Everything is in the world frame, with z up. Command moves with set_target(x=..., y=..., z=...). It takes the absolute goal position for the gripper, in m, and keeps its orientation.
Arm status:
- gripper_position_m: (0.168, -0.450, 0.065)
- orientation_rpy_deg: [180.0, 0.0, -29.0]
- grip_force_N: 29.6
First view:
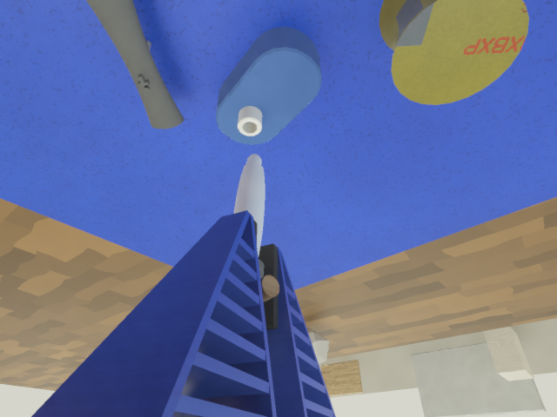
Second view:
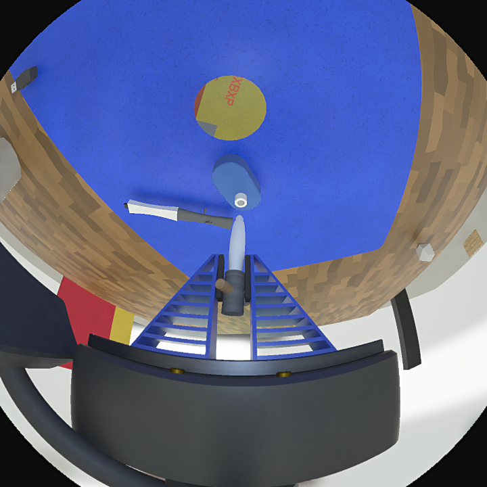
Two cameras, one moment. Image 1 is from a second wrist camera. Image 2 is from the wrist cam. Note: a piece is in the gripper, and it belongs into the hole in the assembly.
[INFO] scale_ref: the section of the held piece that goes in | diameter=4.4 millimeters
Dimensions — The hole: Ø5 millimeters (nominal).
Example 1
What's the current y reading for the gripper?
-0.450
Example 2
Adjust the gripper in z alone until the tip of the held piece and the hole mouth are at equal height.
set_target(x=0.168, y=-0.450, z=0.050)
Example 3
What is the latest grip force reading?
29.6 N
